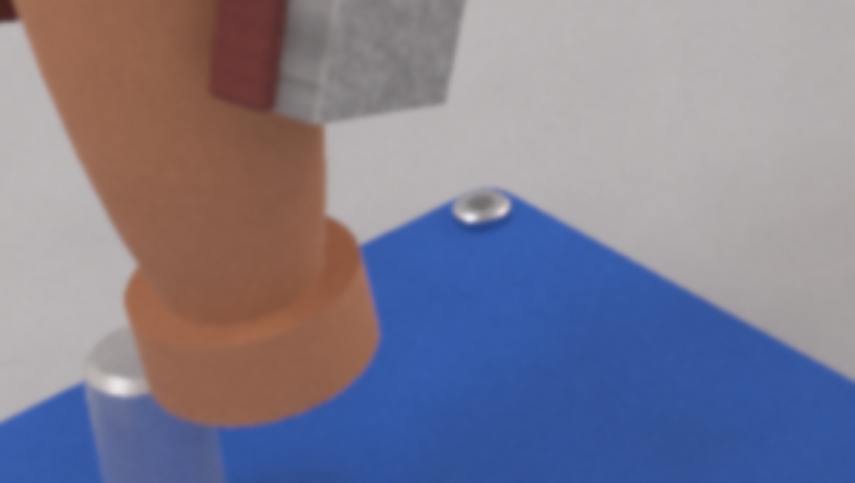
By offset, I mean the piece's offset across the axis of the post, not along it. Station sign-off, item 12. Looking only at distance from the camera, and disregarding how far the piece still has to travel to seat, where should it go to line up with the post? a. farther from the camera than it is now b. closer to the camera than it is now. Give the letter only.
a

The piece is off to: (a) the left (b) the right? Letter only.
b

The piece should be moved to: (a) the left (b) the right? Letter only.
a

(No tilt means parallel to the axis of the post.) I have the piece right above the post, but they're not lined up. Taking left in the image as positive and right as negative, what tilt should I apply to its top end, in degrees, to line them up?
-5°

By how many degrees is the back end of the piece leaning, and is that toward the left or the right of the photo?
5°, toward the left.
